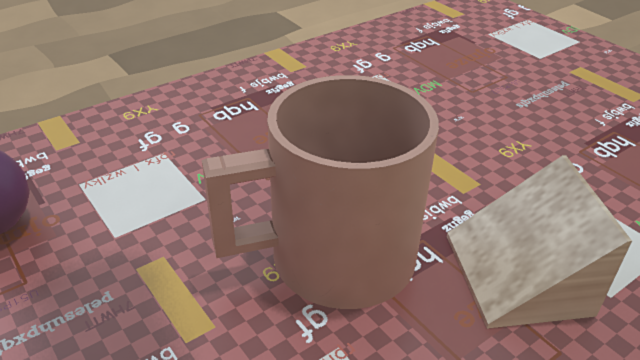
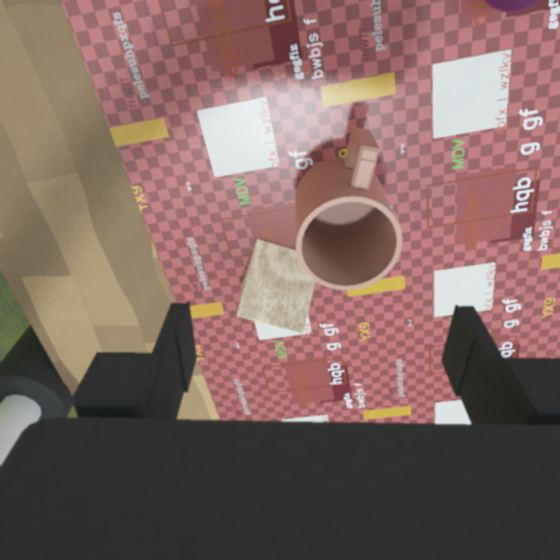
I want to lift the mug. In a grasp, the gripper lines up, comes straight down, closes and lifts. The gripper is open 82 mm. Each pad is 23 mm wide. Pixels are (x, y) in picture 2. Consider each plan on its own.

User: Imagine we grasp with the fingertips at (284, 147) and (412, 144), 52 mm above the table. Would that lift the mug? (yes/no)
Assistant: yes

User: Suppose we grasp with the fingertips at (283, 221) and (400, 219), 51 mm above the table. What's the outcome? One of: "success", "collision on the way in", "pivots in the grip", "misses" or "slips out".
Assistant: success

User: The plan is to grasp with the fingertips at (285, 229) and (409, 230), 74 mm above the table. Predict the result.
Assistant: It's held firmly, and lifts cleanly.

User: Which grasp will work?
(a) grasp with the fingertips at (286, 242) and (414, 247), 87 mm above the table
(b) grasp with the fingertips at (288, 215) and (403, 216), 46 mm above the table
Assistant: (b)

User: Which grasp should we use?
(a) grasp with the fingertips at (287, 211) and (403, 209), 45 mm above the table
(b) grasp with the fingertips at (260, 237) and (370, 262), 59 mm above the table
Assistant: (a)

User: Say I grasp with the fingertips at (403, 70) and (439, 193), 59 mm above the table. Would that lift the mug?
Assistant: No.

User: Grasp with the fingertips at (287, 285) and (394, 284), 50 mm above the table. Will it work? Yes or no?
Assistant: No

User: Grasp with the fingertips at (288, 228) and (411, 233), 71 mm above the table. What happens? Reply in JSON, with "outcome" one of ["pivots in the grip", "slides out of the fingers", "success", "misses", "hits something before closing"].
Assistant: {"outcome": "success"}
